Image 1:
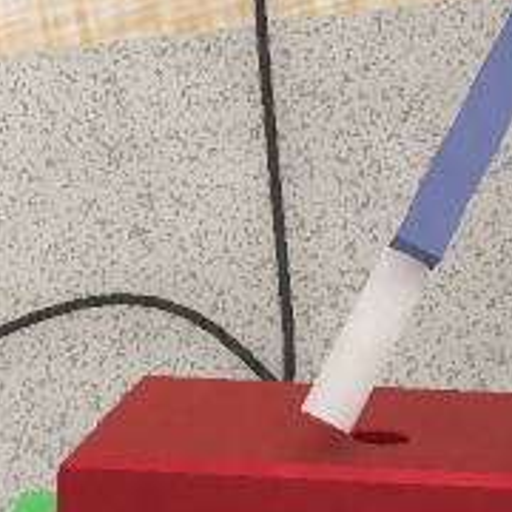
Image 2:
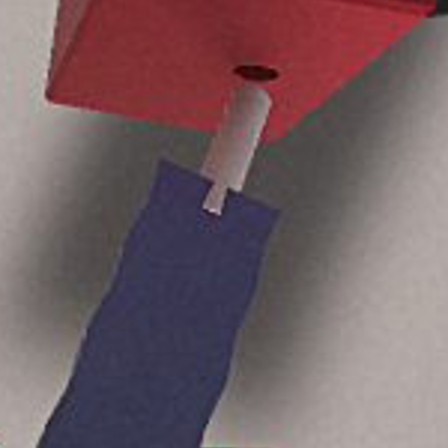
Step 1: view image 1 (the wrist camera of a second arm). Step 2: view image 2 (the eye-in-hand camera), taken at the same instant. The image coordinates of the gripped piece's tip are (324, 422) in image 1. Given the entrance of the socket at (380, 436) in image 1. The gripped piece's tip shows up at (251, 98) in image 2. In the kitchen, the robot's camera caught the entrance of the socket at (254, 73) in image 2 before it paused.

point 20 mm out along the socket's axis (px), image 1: (396, 139)
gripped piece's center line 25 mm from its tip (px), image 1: (488, 106)
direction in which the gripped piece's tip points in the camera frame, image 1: [-0.45, 0.86, -0.24]
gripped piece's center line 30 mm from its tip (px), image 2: (149, 369)
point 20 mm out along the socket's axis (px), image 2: (233, 305)
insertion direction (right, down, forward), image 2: [0.11, -0.94, 0.31]
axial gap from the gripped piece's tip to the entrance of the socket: 1.0 mm
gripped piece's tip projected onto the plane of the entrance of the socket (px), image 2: (252, 87)
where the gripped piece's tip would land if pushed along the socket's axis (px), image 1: (324, 437)
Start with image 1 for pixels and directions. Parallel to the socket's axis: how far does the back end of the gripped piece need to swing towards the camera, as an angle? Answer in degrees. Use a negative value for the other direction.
19
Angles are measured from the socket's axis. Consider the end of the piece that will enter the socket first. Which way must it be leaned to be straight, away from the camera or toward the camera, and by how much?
Away from the camera, 19°
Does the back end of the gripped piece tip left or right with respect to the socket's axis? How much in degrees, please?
right, 25°
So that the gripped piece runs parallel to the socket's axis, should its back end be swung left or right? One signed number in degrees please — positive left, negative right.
25
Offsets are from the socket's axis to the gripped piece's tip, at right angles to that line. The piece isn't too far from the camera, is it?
No, it isn't.
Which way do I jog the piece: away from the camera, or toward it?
away
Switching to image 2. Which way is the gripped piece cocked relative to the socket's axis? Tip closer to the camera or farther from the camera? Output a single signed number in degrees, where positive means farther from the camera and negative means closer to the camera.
29
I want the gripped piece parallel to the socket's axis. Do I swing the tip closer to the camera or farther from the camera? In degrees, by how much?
closer, 29°
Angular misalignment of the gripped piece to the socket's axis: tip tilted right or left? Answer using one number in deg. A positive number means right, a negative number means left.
10
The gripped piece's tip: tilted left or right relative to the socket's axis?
right
